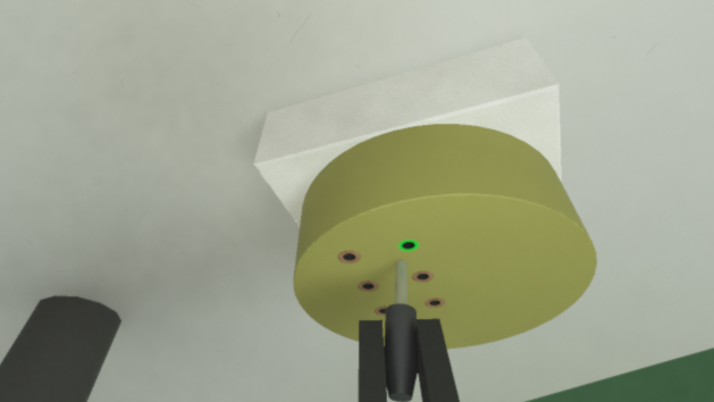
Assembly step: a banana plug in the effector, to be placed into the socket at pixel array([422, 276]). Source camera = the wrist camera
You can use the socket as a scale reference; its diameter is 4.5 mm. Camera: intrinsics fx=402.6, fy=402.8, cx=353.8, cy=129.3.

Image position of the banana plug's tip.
(401, 262)

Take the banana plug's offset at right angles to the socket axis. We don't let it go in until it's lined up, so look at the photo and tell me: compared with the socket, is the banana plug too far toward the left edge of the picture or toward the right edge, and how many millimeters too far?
Toward the left edge, 7.0 mm

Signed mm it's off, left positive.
7.0 mm

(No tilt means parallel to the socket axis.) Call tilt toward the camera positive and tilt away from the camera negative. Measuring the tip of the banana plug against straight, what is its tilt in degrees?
-4°

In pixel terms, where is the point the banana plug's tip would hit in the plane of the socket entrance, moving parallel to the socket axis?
(401, 261)

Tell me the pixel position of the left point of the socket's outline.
(416, 277)

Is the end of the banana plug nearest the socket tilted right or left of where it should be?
right

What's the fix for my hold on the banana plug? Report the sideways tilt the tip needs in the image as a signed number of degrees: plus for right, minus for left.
-5°

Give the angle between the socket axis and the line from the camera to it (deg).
61 deg

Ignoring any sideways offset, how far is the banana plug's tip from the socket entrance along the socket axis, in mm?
0.3 mm

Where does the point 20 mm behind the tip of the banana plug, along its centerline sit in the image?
(400, 317)

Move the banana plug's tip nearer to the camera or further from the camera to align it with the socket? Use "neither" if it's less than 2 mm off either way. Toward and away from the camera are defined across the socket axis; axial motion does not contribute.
Further

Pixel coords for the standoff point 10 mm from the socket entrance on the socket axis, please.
(426, 303)

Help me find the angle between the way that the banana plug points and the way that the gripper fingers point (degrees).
21 deg

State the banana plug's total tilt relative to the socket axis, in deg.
6 deg
